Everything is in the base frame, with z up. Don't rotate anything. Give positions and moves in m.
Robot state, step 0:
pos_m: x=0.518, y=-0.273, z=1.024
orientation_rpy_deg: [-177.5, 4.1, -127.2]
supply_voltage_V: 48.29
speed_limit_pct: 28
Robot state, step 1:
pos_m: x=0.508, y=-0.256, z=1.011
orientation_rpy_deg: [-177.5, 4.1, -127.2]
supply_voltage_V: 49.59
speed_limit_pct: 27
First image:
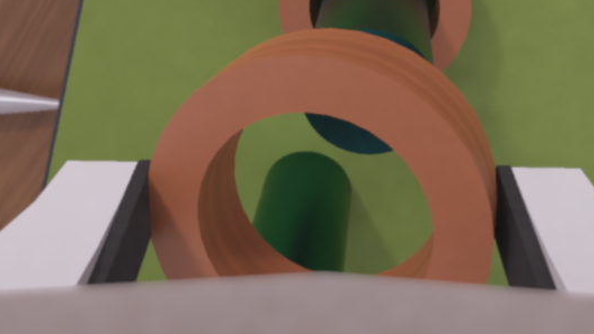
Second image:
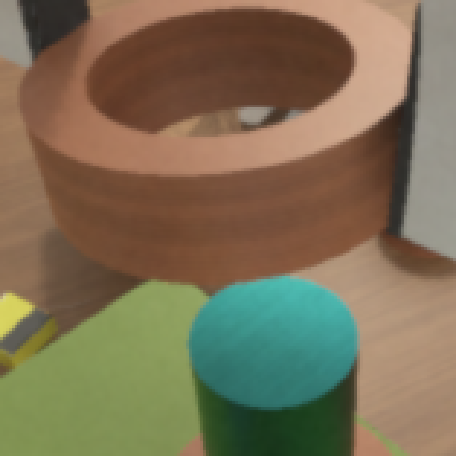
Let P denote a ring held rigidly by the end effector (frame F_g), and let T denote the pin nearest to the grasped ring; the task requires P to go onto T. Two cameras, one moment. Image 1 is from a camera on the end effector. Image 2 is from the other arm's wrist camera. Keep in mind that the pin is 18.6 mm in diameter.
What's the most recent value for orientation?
[-177.5, 4.1, -127.2]
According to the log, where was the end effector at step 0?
x=0.518, y=-0.273, z=1.024
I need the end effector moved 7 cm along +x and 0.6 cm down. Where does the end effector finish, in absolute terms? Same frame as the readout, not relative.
x=0.578, y=-0.256, z=1.005
